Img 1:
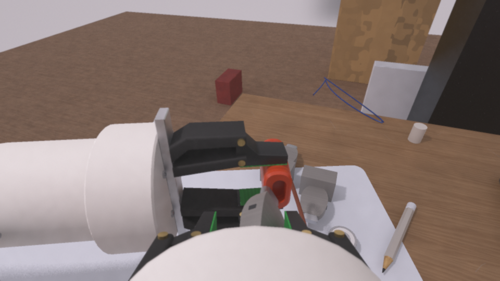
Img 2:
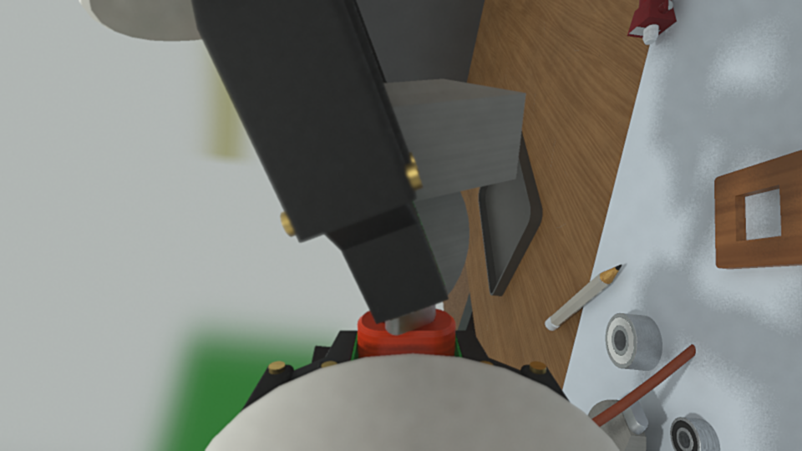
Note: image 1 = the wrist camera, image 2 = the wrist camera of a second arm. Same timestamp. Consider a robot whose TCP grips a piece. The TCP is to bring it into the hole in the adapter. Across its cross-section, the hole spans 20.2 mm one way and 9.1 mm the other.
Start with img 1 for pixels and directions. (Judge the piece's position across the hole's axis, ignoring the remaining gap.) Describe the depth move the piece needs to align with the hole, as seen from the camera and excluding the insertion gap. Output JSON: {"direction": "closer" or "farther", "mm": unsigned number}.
{"direction": "closer", "mm": 0.6}
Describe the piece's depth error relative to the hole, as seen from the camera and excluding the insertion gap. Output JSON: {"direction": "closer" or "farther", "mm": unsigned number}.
{"direction": "farther", "mm": 0.6}
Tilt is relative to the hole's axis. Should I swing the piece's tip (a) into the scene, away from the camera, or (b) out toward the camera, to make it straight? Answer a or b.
b
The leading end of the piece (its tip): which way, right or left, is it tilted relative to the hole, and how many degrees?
Right, 9°
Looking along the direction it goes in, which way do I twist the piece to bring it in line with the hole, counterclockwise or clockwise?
Twist it 30° clockwise.
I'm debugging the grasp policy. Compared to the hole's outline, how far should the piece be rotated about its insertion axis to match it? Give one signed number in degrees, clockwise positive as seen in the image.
30°
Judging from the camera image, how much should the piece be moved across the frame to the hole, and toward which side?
6.3 mm toward the right
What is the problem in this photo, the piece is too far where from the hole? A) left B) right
A
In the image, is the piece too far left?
Yes
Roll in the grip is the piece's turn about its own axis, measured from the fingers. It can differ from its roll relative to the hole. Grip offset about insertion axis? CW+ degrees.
-30°
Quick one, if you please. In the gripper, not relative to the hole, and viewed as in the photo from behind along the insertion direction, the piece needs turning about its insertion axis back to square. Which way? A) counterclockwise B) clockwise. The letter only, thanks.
B
